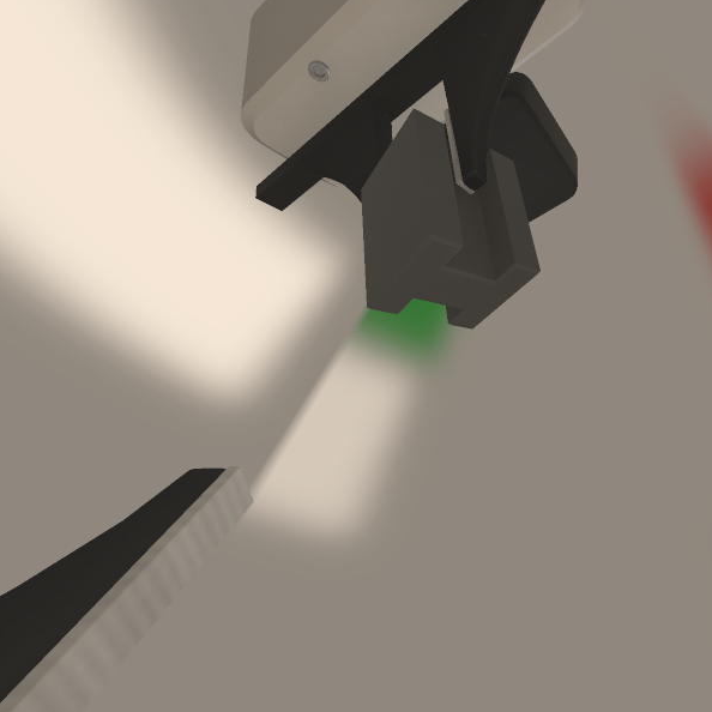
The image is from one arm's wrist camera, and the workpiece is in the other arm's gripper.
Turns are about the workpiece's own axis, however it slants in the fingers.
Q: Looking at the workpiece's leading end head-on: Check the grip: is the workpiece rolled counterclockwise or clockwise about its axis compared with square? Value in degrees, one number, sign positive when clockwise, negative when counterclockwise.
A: -16.0

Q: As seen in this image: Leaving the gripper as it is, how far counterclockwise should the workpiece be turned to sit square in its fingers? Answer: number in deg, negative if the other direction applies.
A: -16.0

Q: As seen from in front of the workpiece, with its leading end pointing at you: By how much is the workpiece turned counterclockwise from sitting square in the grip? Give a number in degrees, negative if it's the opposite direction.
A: 16.0
